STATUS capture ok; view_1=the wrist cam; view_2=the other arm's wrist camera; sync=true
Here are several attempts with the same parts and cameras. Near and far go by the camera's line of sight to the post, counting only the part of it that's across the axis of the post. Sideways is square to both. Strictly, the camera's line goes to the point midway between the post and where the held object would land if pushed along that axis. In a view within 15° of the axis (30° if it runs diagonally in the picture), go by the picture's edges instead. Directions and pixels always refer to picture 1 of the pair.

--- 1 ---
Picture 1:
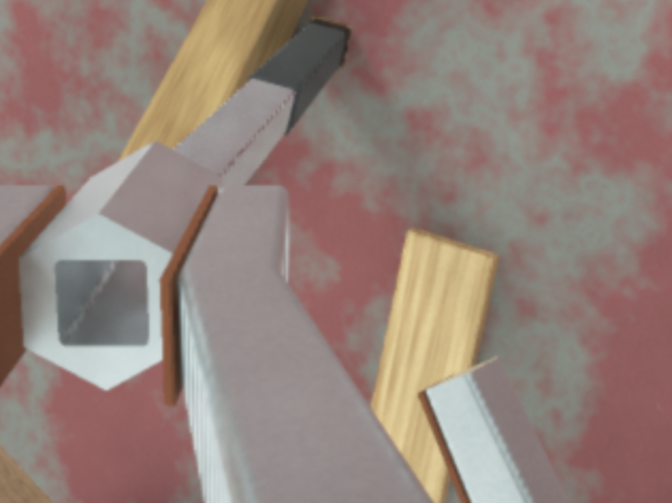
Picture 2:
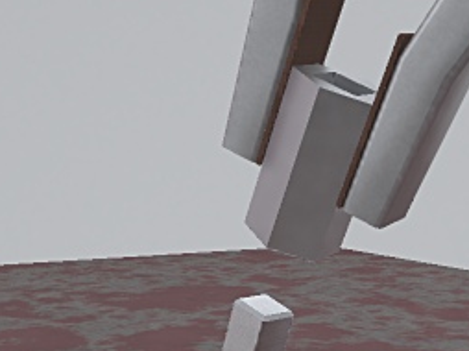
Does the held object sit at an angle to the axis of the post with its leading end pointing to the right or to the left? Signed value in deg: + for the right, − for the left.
-5

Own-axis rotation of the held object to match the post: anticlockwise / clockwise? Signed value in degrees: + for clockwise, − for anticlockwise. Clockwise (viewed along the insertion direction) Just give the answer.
15

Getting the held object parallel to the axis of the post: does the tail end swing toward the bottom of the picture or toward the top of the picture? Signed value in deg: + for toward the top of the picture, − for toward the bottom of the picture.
1

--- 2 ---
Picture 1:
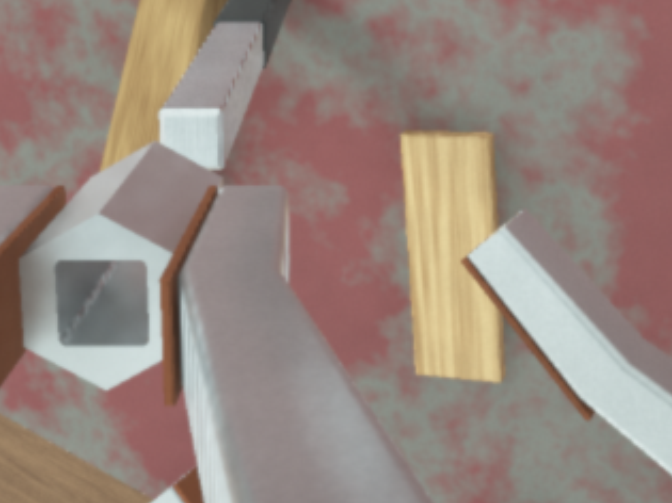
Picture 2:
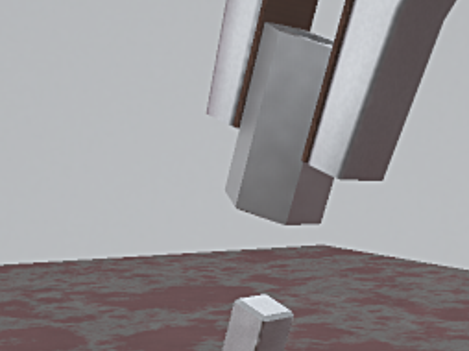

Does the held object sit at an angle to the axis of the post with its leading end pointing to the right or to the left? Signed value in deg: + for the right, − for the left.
2

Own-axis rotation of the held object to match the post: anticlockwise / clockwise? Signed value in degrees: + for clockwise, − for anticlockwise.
0

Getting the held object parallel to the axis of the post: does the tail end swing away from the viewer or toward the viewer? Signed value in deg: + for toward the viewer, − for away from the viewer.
-1

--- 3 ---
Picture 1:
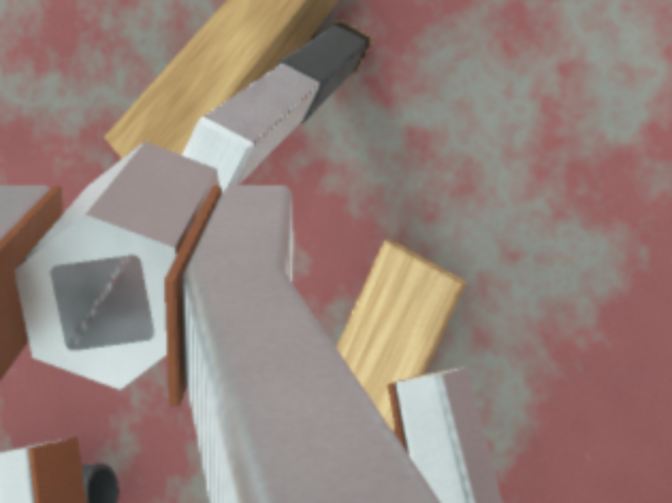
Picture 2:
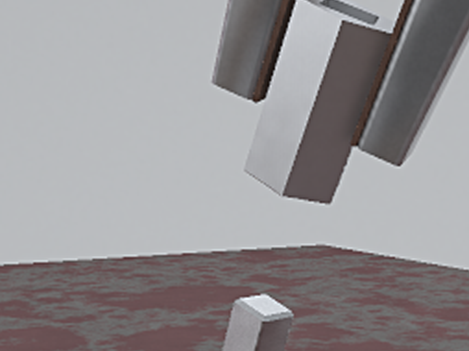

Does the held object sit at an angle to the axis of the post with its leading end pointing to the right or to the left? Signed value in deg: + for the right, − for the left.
-5

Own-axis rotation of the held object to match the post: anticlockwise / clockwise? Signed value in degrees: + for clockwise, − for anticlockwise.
35

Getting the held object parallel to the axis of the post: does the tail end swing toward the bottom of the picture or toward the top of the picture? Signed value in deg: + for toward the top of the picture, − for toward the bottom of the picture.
4

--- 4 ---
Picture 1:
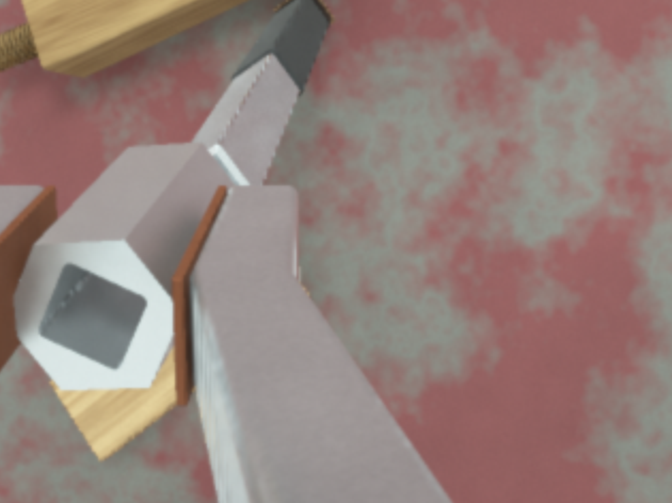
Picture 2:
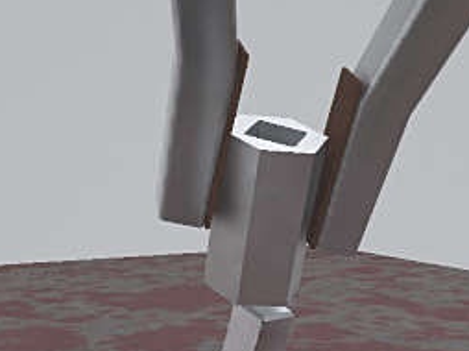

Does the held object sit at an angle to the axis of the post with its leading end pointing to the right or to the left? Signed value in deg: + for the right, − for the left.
3

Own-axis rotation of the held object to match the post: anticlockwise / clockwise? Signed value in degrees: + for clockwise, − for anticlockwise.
30

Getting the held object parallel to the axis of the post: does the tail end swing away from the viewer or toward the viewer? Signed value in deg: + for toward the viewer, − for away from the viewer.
7

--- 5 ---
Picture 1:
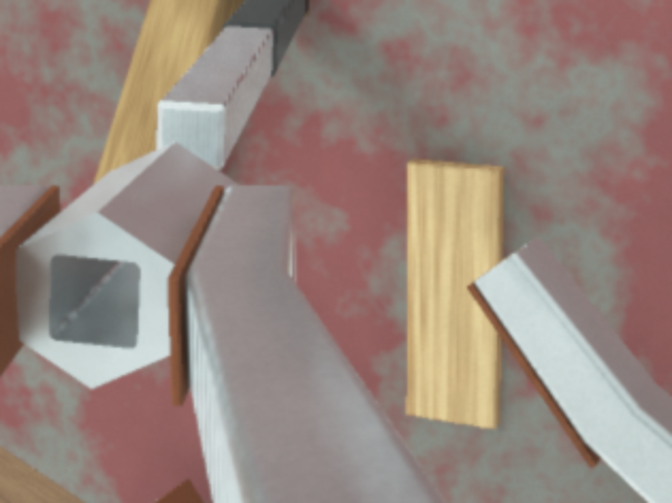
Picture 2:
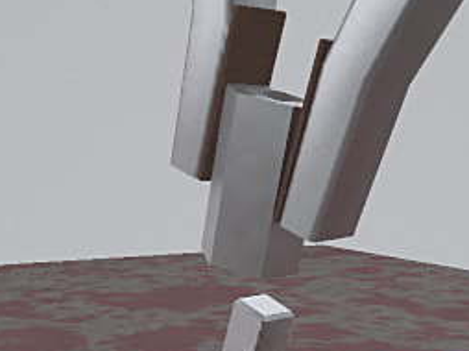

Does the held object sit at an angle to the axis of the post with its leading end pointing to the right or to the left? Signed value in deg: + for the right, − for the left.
5

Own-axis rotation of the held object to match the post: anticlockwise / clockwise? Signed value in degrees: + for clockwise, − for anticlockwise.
-1

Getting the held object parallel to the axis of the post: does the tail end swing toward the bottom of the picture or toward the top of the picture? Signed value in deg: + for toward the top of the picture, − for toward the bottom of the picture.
0

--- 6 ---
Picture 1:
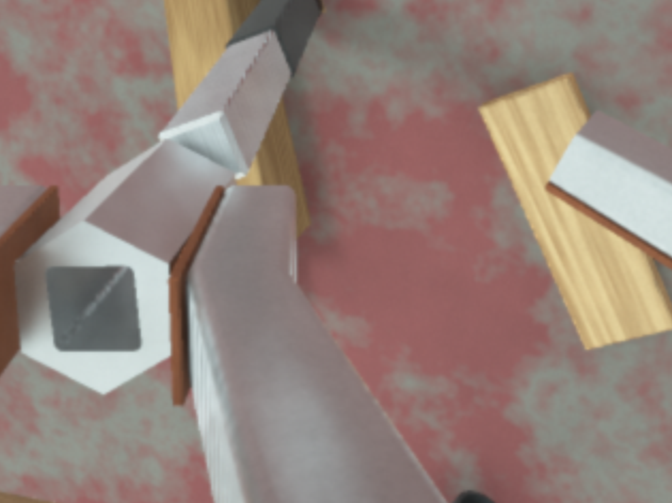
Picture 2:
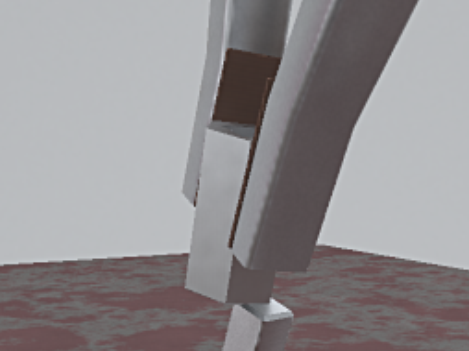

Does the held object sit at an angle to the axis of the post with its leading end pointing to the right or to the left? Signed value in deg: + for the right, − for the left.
4

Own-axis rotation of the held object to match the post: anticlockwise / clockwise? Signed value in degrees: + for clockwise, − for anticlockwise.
-17

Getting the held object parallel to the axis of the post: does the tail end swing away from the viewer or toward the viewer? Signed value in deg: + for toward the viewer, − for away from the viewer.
5
